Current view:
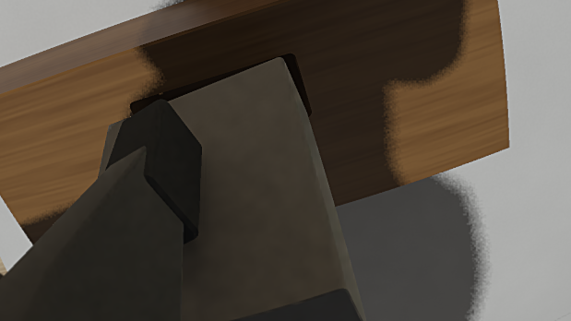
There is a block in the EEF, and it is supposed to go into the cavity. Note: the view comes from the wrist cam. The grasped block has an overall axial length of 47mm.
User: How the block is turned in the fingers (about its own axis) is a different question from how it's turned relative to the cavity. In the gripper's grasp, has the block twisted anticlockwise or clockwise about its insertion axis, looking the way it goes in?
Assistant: Clockwise

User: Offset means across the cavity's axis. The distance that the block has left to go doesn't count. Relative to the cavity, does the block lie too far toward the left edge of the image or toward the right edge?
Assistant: It lies too far toward the left edge.

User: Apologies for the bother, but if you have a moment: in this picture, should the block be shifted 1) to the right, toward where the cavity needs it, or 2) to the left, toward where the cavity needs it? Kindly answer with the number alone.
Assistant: 1

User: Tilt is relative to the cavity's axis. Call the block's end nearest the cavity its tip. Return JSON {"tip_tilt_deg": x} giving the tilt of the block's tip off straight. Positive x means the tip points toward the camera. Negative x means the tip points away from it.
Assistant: {"tip_tilt_deg": 9}

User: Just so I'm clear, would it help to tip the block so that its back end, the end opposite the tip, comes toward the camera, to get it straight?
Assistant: Yes

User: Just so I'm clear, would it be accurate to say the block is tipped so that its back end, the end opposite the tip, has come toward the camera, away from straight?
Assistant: No

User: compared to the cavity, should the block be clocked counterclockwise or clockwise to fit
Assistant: clockwise

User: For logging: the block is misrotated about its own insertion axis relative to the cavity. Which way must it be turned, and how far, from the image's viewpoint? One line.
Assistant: clockwise 5 degrees

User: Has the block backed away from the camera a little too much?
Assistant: No

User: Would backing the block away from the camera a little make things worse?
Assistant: No

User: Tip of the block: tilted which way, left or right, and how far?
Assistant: 3° to the left

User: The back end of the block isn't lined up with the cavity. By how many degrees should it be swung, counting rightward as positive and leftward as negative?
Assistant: -3°
